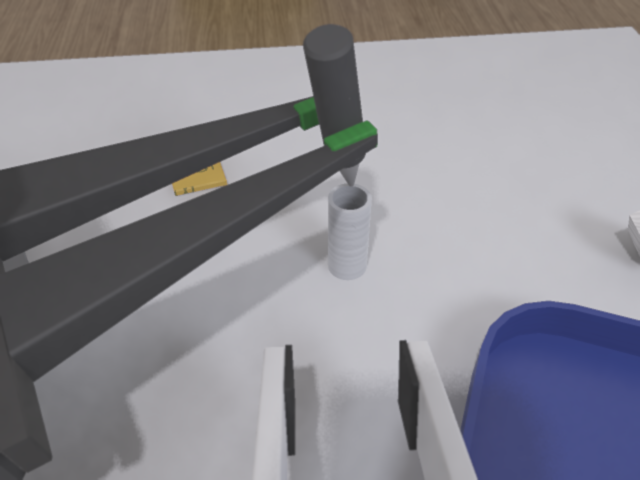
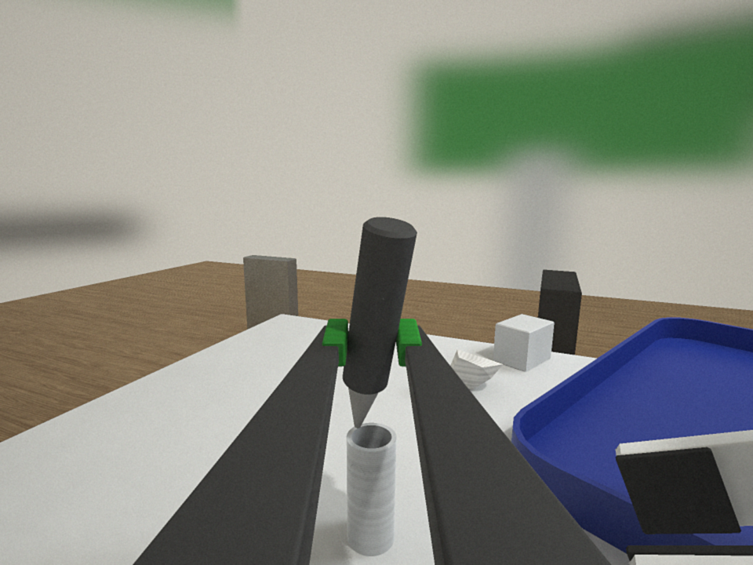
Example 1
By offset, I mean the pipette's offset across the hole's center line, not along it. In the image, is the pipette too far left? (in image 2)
Yes

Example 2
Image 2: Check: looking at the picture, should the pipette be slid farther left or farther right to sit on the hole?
Farther right

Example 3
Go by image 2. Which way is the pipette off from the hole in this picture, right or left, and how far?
Left, 4.1 mm

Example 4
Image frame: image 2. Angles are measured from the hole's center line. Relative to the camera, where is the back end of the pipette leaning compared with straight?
Toward the camera

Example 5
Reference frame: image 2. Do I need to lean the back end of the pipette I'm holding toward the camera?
No.

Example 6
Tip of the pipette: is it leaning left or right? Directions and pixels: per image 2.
Left.

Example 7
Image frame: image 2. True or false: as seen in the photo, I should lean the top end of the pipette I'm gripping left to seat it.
True

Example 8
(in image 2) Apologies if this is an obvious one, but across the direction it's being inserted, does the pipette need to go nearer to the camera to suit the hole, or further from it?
nearer

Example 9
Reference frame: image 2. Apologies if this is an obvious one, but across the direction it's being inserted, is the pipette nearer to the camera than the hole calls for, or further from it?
further

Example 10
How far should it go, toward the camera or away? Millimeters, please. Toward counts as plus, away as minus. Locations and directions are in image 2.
+3.0 mm
